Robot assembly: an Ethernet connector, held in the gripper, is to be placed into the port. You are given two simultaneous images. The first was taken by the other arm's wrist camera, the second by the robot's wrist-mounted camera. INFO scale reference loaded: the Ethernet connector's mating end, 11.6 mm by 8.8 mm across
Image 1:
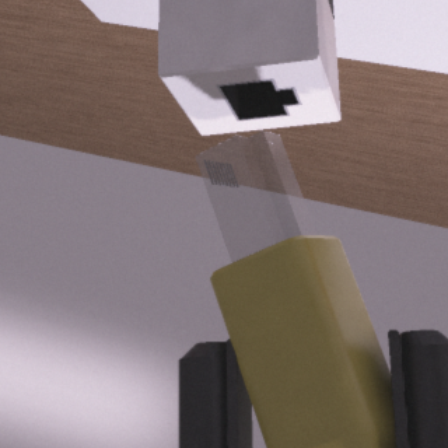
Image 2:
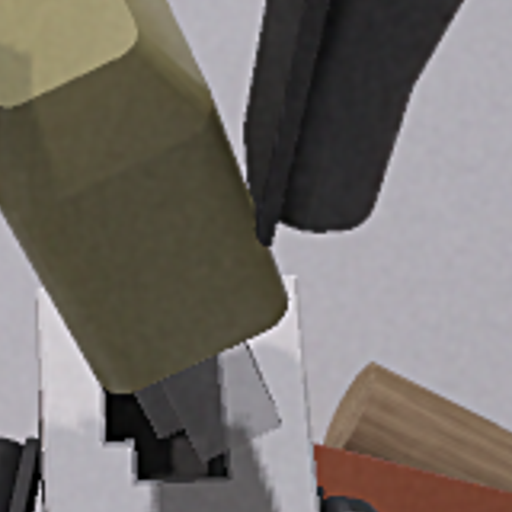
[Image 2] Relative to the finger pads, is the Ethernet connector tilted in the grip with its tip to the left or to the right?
right

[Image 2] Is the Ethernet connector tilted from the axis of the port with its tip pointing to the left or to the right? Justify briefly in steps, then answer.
Tip at (215, 384)
30 mm back along its center line: (111, 163)
If it were straight, that would be at (251, 210)
The difference has a component of 146.7 px to the left
At about 15.91 px/mm, that's 146.7 / 15.91 = 9.2 mm
Its rear end leans asin(9.2 / 30) = 18° that way, so its tip points to the right
So: right

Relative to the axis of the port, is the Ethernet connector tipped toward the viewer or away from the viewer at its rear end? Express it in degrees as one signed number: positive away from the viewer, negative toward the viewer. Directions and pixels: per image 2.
5

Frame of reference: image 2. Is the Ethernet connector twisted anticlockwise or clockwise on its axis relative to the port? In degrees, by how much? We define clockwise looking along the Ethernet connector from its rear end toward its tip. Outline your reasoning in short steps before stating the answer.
Across its tip, its midline runs from (162, 408) to (269, 359)
Matched to the port, that would run from (158, 393) to (273, 374)
So it's rolled about 17° anticlockwise
So: anticlockwise, 17°

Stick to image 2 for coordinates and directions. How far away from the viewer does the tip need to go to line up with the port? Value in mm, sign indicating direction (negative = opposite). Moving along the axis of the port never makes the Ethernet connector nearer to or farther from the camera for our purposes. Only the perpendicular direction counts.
0.4
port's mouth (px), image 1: (254, 100)
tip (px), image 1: (236, 148)
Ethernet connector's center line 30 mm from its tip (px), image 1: (315, 367)
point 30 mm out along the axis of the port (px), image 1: (261, 320)
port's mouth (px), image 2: (176, 406)
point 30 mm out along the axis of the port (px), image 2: (202, 245)
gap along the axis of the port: 7.1 mm
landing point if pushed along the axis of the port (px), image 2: (209, 416)
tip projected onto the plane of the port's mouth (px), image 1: (235, 99)

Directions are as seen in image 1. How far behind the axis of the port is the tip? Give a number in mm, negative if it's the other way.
-0.5
